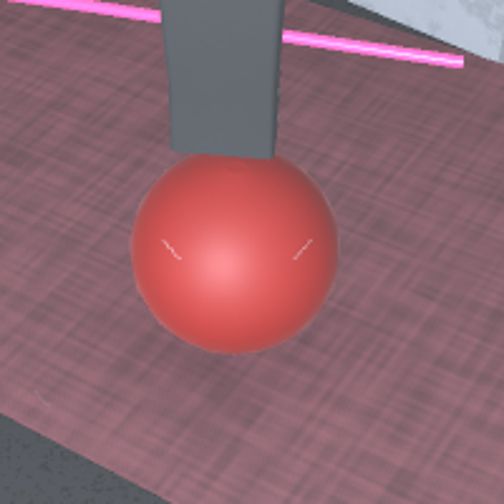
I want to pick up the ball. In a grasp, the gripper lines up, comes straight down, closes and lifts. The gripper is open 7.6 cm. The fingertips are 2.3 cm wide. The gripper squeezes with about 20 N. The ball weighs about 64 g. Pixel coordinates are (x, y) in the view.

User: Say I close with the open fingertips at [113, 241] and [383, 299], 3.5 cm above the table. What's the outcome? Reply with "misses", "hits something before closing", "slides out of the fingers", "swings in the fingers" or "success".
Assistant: success
